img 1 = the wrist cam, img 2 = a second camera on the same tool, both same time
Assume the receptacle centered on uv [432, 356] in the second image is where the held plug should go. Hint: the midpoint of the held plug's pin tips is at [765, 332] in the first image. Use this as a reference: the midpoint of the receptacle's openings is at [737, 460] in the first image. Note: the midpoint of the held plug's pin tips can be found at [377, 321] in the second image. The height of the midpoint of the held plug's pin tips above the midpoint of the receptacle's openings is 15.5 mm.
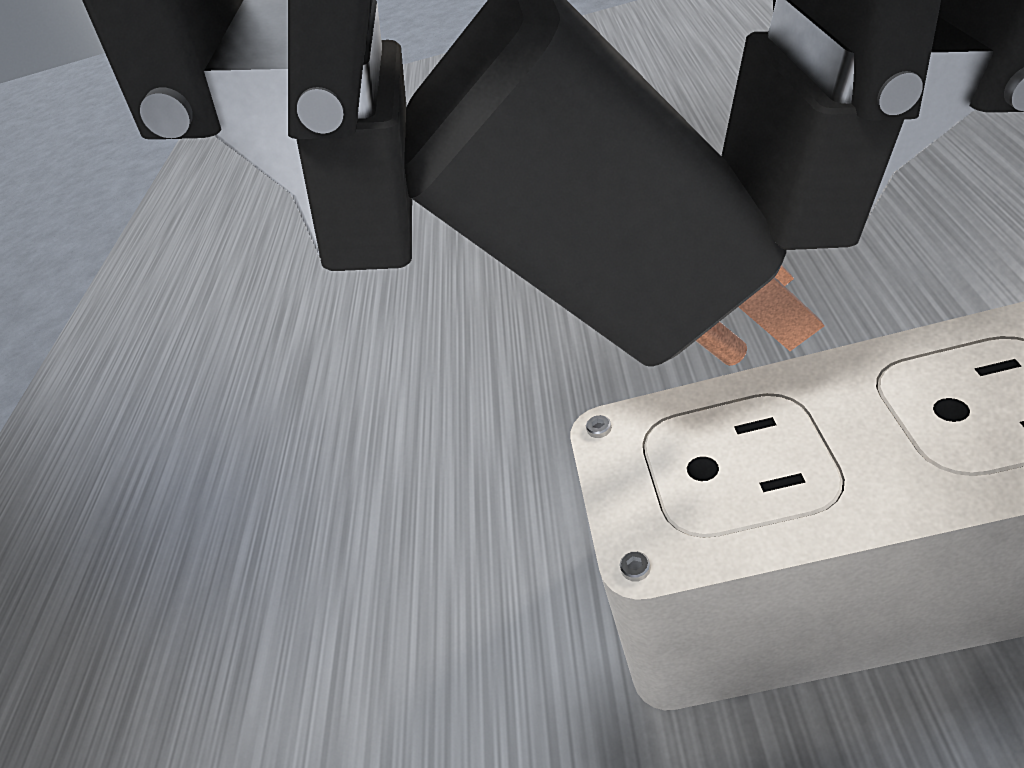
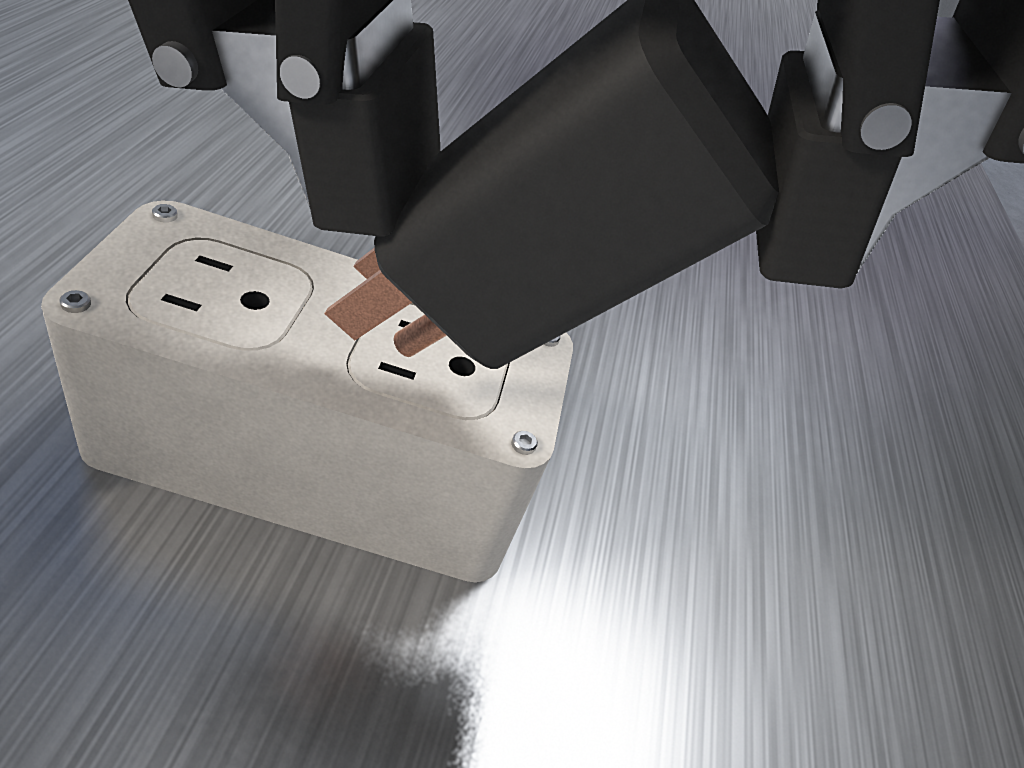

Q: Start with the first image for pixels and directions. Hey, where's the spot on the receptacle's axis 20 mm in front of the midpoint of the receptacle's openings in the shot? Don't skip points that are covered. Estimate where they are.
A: [732, 375]

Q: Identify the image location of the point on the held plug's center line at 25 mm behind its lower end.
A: [667, 248]

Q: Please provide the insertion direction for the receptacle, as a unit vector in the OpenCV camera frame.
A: [0.23, 0.70, 0.67]

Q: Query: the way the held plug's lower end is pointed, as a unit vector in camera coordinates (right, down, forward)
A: [0.74, 0.46, 0.50]

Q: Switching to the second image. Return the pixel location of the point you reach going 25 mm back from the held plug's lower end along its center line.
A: [485, 249]

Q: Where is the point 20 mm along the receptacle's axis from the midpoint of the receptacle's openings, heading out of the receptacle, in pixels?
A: [452, 275]

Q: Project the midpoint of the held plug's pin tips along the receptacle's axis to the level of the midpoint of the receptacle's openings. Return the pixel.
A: [366, 385]

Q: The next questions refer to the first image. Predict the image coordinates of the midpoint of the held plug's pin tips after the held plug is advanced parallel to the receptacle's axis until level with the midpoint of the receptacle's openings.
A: [766, 397]

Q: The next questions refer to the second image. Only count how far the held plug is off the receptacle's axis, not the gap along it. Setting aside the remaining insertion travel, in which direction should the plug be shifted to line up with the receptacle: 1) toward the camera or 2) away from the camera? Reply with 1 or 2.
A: 2

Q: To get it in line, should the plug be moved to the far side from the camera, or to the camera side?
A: To the far side from the camera, 10.6 mm.

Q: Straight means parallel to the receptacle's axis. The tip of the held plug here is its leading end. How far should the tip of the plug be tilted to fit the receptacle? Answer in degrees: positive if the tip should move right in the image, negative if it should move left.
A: +33°

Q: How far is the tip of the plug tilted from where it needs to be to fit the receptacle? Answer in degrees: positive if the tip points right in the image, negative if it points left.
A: -33°

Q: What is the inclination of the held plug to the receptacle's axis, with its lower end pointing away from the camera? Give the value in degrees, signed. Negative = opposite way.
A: 7

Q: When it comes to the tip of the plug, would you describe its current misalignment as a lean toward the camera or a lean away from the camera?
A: Away

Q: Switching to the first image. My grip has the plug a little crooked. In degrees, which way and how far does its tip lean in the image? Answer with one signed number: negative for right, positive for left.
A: -33°
